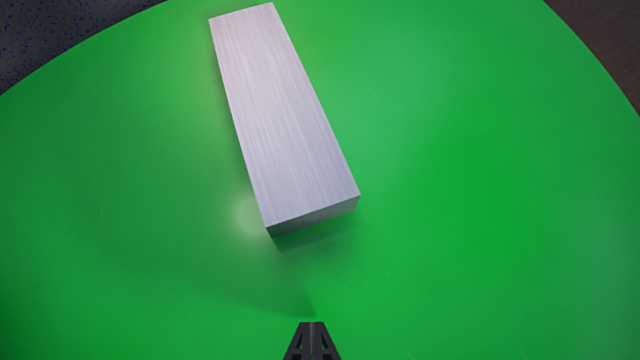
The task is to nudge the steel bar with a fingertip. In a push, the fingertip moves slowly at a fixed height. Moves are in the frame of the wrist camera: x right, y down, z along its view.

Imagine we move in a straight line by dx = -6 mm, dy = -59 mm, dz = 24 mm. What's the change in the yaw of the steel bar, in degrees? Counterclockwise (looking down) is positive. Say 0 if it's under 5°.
0

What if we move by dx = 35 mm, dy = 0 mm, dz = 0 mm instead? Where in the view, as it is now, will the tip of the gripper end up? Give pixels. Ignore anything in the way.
(388, 323)

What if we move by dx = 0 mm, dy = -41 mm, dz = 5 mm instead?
(311, 234)

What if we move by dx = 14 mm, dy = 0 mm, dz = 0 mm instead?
(343, 324)

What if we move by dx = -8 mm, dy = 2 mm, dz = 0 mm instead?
(293, 328)
